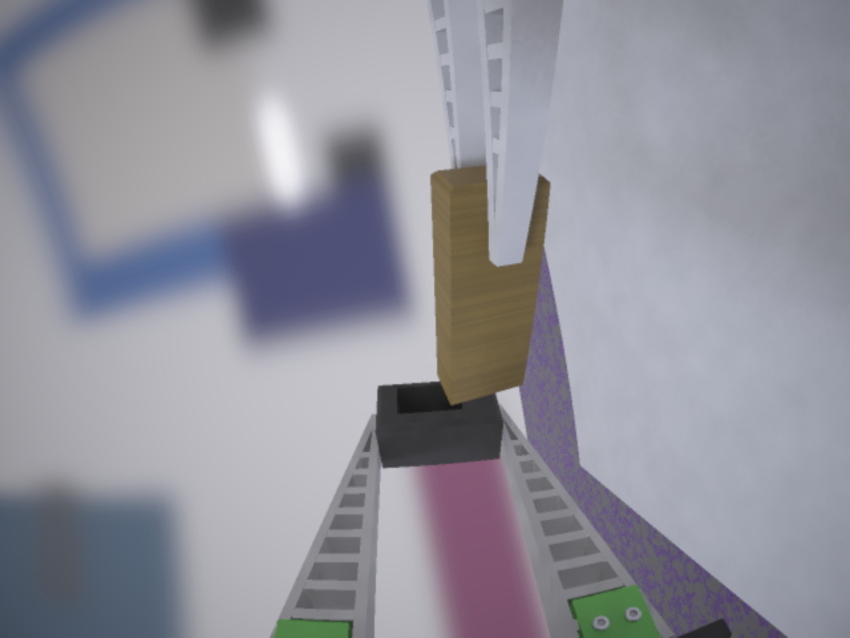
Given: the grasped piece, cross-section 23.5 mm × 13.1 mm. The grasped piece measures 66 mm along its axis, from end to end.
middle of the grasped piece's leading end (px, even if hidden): (479, 382)
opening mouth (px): (430, 398)
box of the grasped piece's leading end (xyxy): [442, 363, 517, 403]
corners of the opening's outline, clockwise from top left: (396, 387), (462, 382), (467, 408), (397, 414)
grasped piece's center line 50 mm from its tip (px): (487, 237)
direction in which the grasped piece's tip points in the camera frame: [0.04, 0.78, 0.62]
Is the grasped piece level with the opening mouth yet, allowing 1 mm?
no
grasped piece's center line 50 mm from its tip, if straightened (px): (482, 228)
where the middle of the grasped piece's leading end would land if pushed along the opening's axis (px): (478, 420)
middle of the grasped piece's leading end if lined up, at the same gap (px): (428, 361)
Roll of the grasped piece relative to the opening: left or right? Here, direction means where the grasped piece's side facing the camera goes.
right
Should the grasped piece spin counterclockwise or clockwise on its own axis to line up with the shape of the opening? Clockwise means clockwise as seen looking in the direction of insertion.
clockwise
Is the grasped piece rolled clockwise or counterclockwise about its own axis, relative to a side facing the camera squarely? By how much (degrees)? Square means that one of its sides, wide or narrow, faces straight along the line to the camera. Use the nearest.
counterclockwise, 25 degrees
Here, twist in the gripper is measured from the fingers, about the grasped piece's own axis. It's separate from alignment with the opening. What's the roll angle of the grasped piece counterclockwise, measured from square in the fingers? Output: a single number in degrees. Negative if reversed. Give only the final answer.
0
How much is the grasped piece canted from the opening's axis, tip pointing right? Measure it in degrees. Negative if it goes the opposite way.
-1
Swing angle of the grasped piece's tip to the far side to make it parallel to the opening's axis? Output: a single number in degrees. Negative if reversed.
-7
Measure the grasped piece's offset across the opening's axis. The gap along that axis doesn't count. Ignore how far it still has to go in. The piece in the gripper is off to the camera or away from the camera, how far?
To the camera, 11.4 mm.
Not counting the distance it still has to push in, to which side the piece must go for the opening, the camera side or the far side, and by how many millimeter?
To the far side, 11.4 mm.
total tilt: 7 degrees
